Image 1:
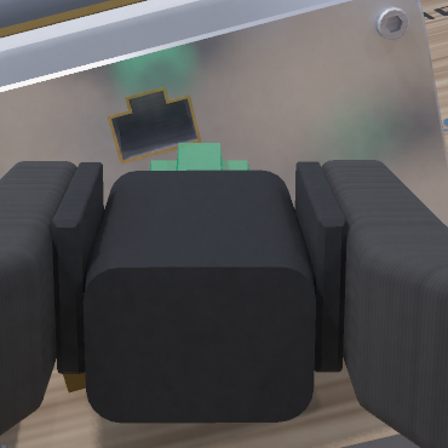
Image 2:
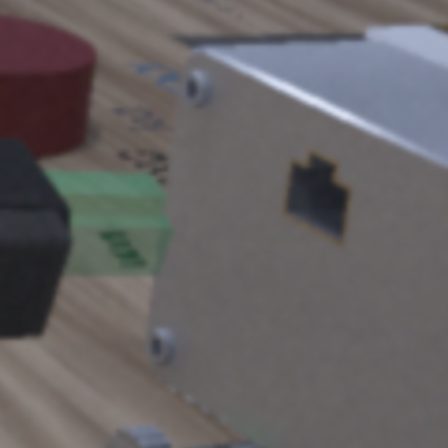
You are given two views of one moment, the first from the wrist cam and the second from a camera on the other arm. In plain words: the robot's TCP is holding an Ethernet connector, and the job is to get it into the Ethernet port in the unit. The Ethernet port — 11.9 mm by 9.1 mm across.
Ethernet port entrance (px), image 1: (155,129)
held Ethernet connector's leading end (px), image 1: (199,186)
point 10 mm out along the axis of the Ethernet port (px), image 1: (160,149)
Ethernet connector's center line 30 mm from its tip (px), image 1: (199,294)
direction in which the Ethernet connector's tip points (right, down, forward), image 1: [-0.01, -0.20, 0.98]
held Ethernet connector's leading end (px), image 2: (147,225)
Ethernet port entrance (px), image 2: (316,201)
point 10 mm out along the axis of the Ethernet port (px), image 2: (252,207)
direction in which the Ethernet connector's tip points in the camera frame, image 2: [0.83, 0.06, 0.56]
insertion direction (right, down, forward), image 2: [0.78, -0.03, 0.63]
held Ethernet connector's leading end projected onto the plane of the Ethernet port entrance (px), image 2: (334,208)
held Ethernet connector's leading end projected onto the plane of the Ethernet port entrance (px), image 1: (177,121)
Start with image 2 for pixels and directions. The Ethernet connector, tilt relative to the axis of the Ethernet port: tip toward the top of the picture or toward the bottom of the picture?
down
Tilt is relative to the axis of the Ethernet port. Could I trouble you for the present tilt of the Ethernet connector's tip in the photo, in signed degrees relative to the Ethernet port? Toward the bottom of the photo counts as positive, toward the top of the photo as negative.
+5.9°
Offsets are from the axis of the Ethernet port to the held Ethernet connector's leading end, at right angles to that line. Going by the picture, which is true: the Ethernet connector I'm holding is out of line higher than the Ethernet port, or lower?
lower
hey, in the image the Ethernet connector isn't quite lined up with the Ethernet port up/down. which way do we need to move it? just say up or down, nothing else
up
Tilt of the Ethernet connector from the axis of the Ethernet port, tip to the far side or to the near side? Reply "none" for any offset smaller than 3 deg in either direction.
near side
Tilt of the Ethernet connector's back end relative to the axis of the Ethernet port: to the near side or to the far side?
far side
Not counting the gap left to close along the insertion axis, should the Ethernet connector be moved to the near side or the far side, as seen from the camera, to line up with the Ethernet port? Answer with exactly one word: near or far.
far
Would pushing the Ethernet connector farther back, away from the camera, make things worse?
No
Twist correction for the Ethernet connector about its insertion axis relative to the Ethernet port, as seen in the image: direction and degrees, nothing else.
counterclockwise 13.5°
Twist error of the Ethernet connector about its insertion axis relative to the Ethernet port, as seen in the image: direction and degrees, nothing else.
clockwise 13.5°
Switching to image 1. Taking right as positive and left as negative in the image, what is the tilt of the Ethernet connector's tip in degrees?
6.1°
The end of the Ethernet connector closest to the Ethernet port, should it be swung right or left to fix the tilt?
It should be swung left.
